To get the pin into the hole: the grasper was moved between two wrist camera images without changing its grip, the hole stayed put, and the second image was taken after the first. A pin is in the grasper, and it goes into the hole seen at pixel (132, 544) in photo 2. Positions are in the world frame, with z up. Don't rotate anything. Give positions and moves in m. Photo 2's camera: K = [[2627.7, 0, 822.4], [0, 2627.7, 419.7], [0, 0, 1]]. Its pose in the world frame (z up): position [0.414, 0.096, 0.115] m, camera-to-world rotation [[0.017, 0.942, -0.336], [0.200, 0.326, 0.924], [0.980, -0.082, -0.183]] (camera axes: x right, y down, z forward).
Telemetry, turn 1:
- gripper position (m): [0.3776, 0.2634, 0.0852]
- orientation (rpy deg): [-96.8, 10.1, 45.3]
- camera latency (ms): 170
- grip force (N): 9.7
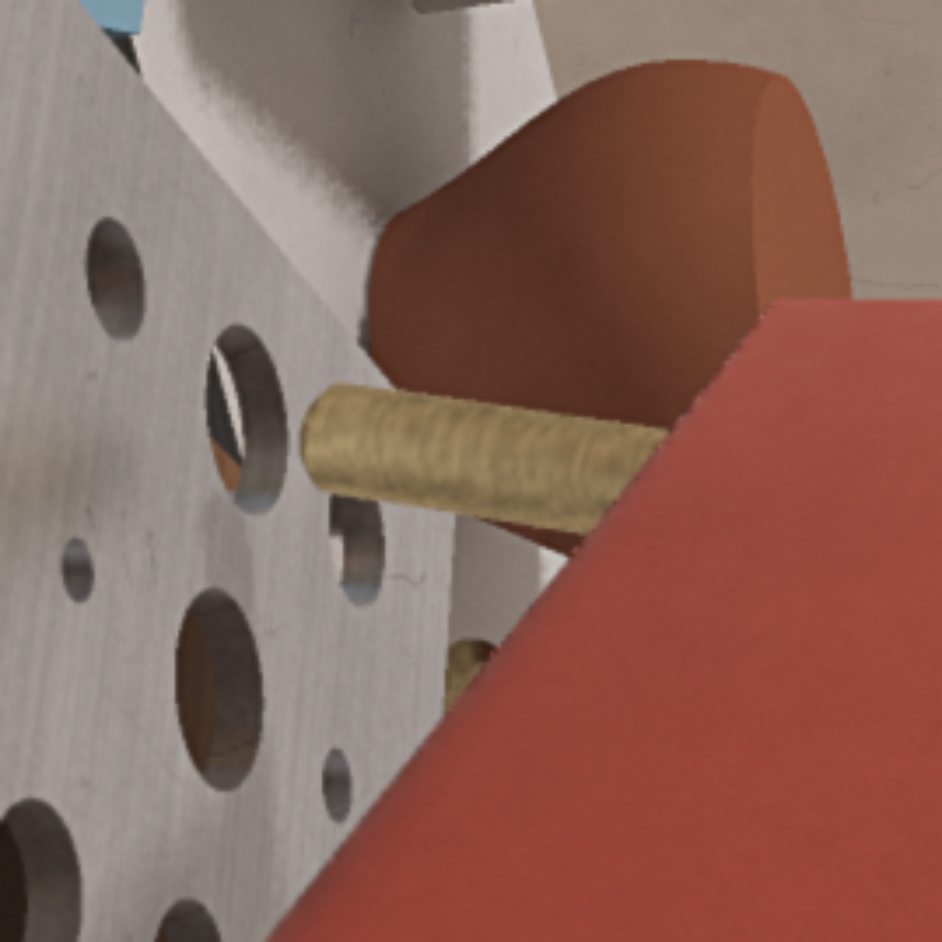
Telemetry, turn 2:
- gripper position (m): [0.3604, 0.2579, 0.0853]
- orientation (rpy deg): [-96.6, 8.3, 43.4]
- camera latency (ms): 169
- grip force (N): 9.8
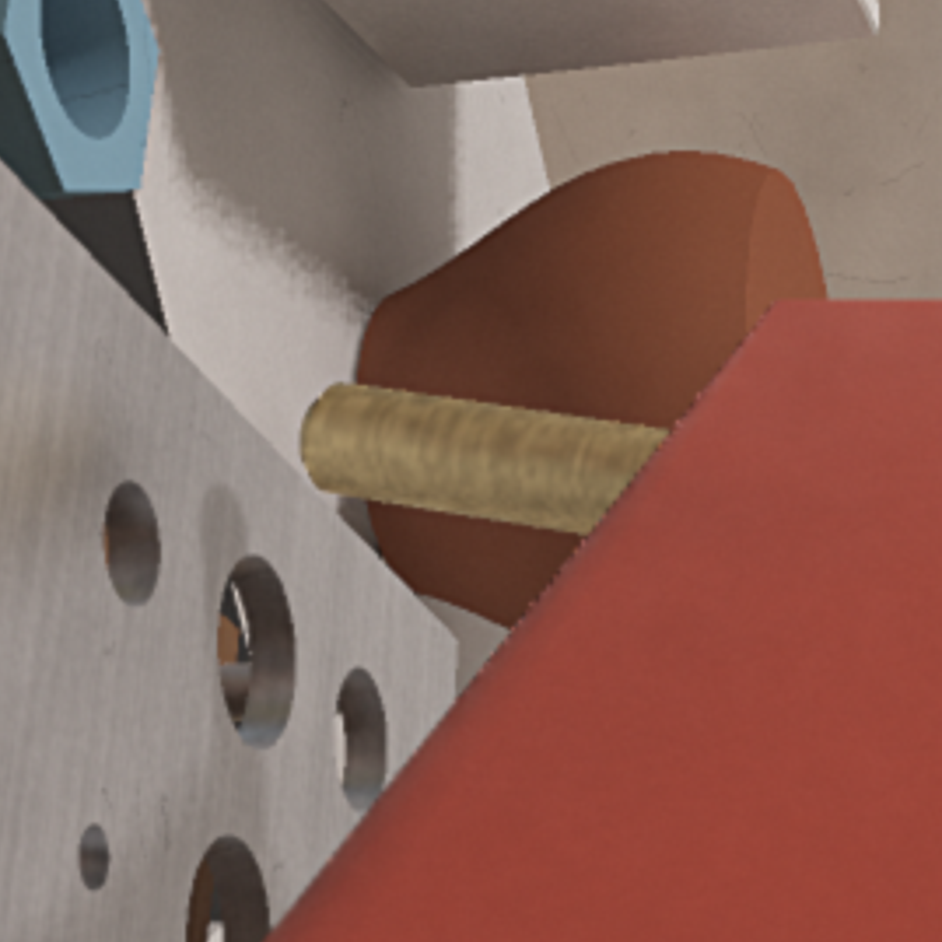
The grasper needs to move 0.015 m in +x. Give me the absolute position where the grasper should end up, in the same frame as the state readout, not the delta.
[0.3754, 0.2579, 0.0853]

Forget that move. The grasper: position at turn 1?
[0.3776, 0.2634, 0.0852]

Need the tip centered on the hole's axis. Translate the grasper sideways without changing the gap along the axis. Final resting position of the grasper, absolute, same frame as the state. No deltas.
[0.3708, 0.2472, 0.0853]
